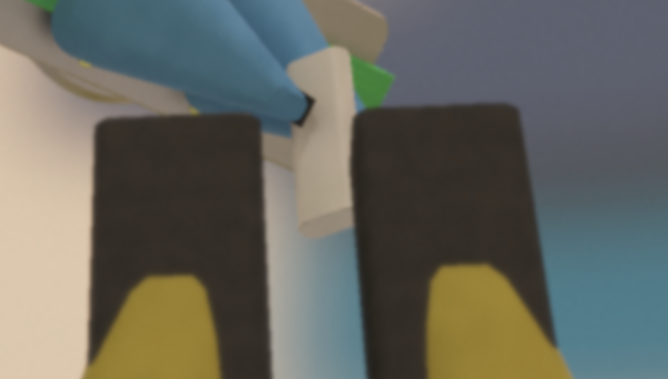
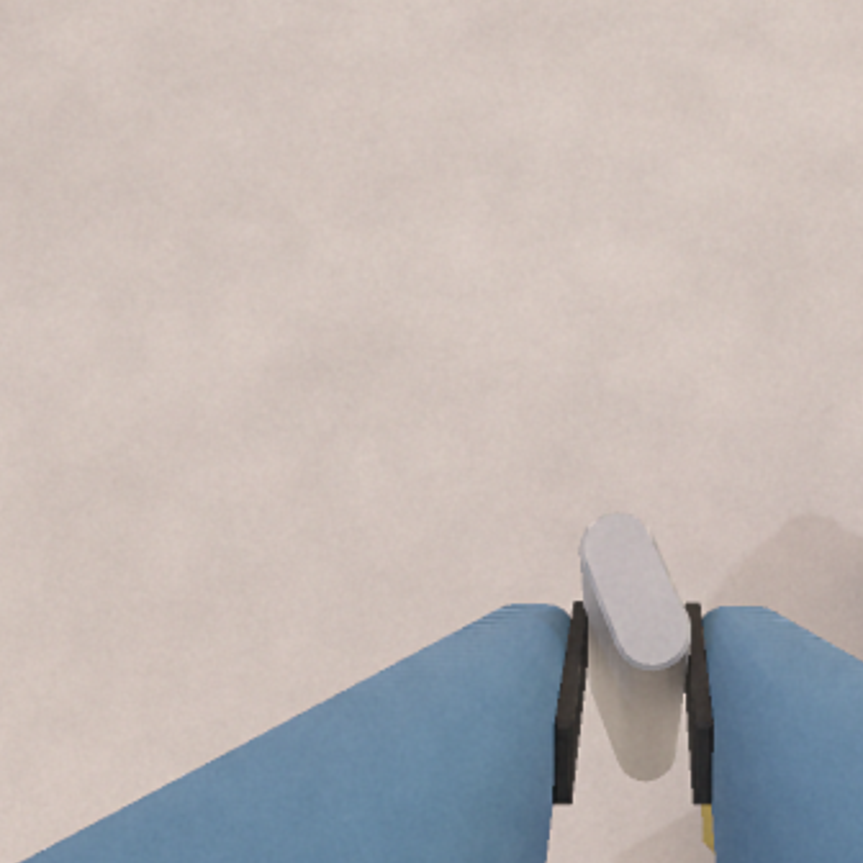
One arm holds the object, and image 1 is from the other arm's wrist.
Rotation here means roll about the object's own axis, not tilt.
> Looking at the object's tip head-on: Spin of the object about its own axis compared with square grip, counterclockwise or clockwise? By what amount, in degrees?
Clockwise, 24°
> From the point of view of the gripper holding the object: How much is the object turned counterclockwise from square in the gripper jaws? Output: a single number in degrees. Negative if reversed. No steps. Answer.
24
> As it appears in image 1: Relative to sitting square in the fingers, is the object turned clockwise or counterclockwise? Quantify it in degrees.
Clockwise, 24°
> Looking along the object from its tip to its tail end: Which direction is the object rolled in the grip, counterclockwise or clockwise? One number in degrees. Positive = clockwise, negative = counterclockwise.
24
